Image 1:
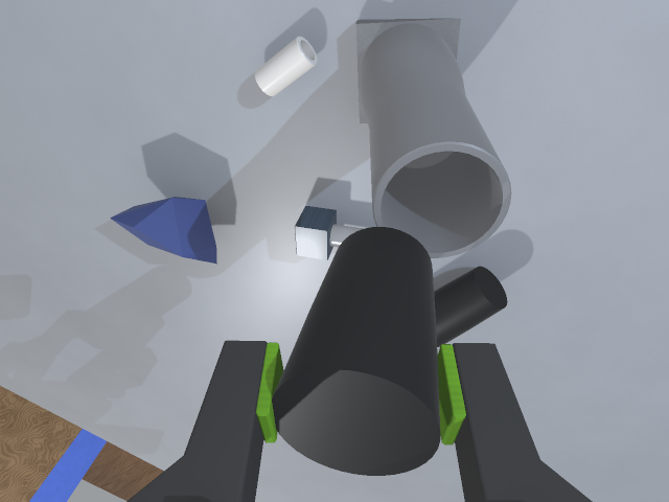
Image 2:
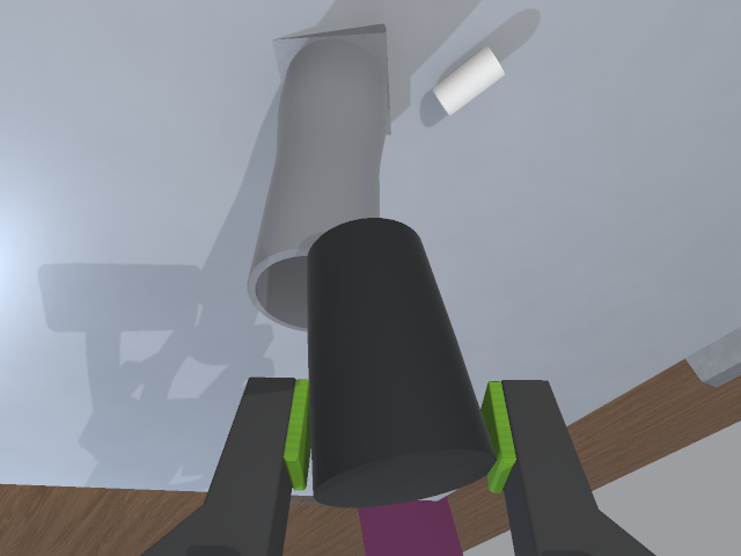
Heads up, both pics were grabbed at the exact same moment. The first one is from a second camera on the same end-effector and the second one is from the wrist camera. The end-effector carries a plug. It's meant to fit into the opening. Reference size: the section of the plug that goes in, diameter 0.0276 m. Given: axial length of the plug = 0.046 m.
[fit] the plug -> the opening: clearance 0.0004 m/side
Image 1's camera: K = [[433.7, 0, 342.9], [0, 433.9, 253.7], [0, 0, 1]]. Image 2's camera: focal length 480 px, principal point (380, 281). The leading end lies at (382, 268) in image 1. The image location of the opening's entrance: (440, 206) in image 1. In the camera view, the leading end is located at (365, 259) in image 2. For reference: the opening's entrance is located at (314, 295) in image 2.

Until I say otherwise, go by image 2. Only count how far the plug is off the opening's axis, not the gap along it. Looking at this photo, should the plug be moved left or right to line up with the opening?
It should be moved left.
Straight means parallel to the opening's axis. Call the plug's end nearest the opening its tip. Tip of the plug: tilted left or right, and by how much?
Left by 9.2°
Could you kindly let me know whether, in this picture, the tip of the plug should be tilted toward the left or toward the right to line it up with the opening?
The tip should be tilted toward the right.
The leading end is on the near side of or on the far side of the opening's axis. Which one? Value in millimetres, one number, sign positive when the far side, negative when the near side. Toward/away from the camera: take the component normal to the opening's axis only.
-18.1
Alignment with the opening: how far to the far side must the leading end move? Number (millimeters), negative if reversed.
18.1
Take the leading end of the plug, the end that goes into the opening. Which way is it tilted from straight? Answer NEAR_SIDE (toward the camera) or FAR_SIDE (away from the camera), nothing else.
NEAR_SIDE
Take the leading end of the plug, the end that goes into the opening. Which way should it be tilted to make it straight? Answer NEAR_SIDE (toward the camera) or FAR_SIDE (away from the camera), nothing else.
FAR_SIDE
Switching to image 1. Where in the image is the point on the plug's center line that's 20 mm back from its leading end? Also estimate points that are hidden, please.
(372, 323)
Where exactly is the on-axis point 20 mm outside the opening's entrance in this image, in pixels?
(455, 261)
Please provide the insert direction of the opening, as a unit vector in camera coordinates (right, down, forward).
[0.03, -0.63, 0.78]
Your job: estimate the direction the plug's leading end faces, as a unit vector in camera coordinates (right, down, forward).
[0.18, -0.56, 0.81]
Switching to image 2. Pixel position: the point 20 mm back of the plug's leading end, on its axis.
(380, 340)
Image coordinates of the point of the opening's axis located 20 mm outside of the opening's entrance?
(306, 367)
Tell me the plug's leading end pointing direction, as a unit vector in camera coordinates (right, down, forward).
[-0.16, -0.79, 0.59]
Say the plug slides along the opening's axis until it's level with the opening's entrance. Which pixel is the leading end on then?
(365, 247)
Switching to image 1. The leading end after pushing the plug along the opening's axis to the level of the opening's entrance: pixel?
(381, 259)
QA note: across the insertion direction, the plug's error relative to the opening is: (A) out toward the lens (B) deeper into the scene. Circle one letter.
B
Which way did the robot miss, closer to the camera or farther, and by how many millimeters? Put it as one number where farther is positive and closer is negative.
+13.6 mm
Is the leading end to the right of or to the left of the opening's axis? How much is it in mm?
16.2 mm left
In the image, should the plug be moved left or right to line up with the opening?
Right
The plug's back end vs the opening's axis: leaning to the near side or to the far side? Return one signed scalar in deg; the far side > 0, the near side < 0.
-5.9
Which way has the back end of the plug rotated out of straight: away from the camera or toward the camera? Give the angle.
Toward the camera, 5.9°
